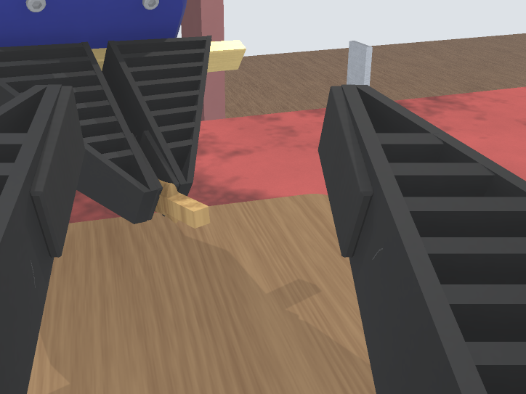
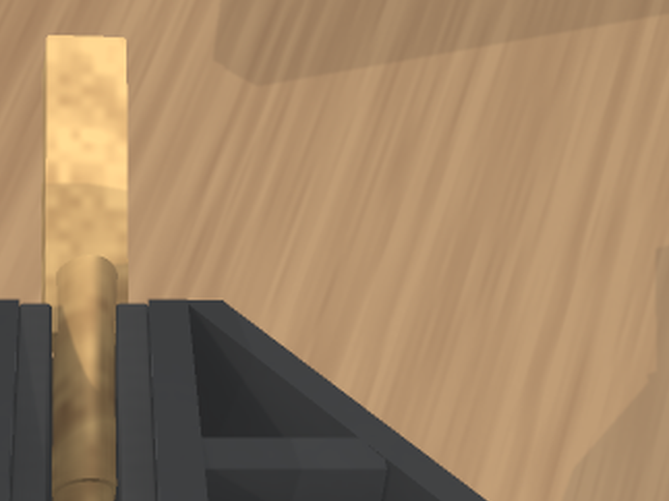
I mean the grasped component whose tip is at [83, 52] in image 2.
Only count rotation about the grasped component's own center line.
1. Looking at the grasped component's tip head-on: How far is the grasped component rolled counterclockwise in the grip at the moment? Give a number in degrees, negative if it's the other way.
4
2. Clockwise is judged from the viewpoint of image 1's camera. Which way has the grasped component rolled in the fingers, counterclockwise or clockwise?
counterclockwise
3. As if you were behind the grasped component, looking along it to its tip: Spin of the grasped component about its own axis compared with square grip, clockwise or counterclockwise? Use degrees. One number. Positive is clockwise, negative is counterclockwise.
4
